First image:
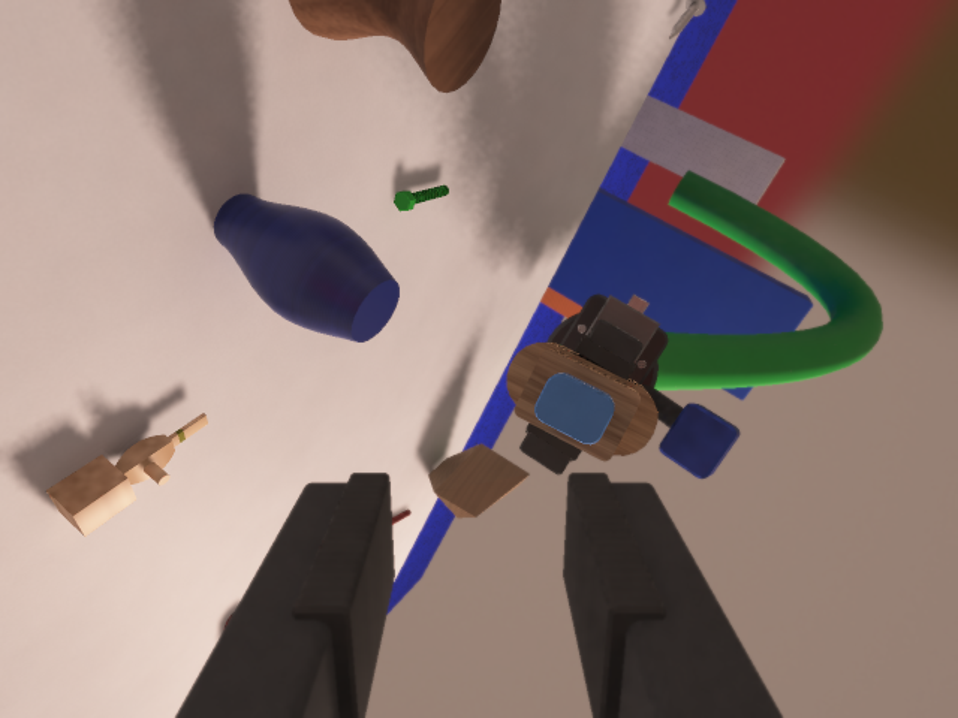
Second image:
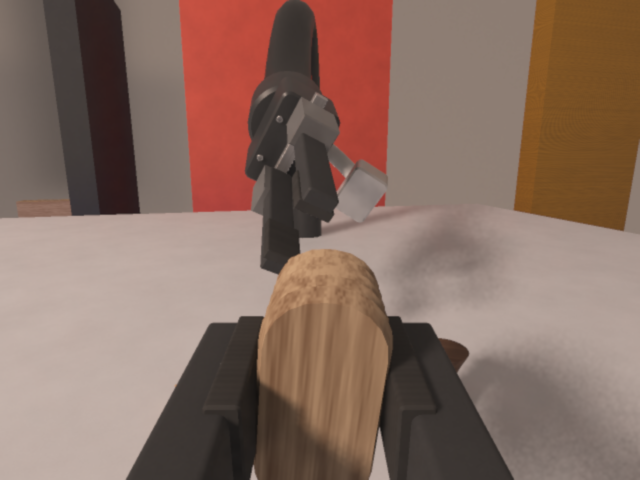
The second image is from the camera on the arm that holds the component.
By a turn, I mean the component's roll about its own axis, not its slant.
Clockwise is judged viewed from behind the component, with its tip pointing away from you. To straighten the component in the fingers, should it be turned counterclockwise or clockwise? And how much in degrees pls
Counterclockwise, 5°
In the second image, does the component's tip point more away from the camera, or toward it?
Away
